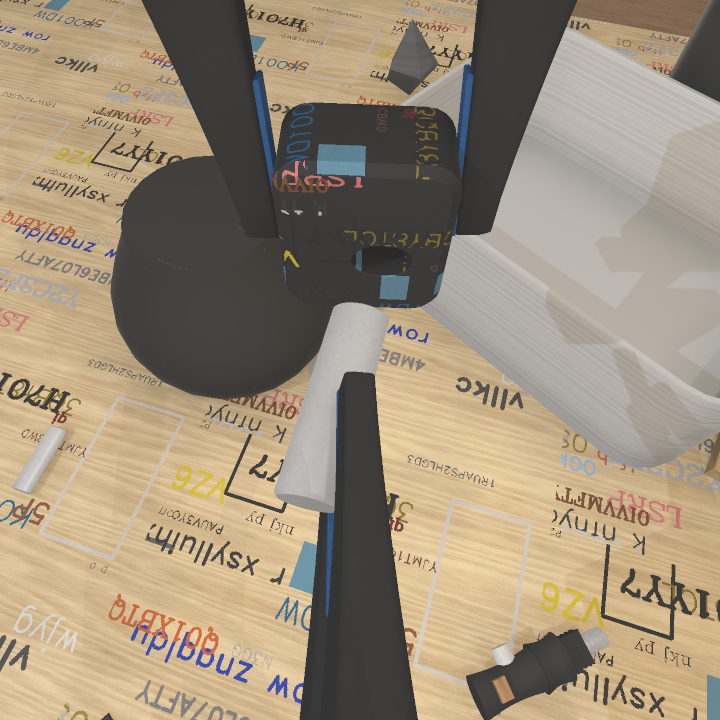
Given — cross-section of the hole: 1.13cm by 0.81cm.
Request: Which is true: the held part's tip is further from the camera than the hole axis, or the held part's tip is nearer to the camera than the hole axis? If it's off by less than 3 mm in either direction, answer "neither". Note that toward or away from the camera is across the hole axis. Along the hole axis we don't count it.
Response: neither
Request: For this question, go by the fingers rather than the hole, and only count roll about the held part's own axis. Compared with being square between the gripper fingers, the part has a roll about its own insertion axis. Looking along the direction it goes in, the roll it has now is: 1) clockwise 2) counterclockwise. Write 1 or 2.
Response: 2
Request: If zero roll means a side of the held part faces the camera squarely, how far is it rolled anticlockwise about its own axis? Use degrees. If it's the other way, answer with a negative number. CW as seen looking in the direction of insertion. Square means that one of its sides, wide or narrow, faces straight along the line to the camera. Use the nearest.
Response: 9
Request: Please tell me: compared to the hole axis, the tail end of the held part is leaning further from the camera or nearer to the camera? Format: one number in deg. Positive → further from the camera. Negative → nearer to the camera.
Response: -1
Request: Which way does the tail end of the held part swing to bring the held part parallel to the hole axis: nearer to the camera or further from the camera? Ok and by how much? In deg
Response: Further, 1 degree
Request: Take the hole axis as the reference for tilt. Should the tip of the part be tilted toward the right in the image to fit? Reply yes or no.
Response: no
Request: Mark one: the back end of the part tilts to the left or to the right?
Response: left
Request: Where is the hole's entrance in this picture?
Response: [381, 262]
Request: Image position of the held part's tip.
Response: [361, 313]
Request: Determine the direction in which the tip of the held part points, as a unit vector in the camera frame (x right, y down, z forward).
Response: [0.22, -0.81, 0.54]
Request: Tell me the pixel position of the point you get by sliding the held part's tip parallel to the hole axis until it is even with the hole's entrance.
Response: [363, 261]
